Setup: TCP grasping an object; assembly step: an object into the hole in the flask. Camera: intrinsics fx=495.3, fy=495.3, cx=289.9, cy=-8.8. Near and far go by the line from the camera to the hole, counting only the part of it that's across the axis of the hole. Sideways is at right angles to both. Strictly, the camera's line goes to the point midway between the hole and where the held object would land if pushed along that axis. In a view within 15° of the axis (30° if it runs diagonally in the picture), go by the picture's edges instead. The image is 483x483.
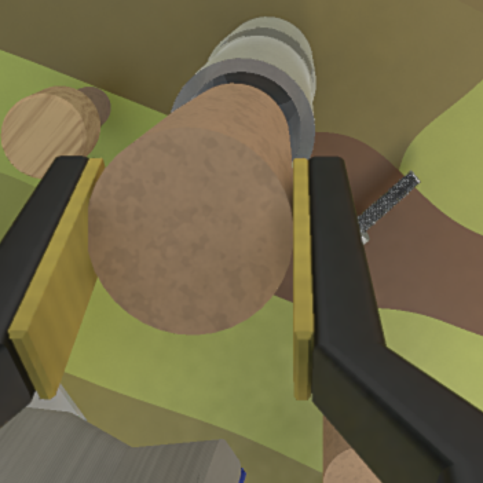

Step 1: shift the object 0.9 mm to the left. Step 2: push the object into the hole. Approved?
Not yet. That move goes the wrong way. Shift the object 0.9 mm to the right. Then guide it straight in.
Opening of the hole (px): (241, 130)
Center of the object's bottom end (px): (234, 138)
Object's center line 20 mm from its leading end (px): (214, 178)
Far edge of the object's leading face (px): (214, 188)
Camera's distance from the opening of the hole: 11.0 cm
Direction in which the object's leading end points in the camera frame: [0.04, -0.02, 1.00]
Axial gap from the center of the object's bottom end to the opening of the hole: 6.4 mm
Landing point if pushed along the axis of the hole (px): (238, 128)
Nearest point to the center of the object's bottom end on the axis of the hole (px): (238, 140)
